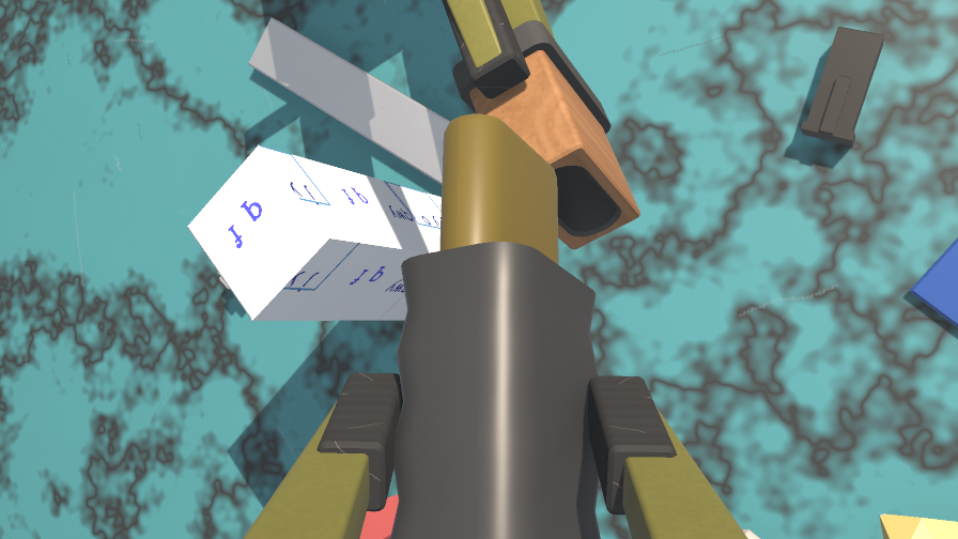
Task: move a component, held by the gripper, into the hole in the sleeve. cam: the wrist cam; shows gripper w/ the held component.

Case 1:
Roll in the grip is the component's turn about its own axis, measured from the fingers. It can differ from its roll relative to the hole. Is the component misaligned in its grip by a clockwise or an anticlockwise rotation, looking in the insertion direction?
Anticlockwise
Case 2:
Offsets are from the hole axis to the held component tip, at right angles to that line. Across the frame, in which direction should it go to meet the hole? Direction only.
right
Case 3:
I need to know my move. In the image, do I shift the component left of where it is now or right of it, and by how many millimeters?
Right of it, 7.2 mm
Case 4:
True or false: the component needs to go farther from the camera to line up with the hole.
True
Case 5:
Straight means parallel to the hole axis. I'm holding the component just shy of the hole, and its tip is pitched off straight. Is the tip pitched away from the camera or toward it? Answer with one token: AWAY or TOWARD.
TOWARD
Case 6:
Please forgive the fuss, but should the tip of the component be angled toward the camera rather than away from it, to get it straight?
No
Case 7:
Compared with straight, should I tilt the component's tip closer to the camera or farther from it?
Farther from the camera.
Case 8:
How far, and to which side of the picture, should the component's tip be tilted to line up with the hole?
18° to the left
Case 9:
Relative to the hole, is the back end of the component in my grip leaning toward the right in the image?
No
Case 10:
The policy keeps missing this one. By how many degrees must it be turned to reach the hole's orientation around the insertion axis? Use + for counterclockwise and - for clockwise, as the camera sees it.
-2°
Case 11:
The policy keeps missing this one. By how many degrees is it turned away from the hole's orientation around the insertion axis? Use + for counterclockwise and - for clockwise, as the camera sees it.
2°
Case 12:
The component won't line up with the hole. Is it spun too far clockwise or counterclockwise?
It's spun 2° too far counterclockwise.
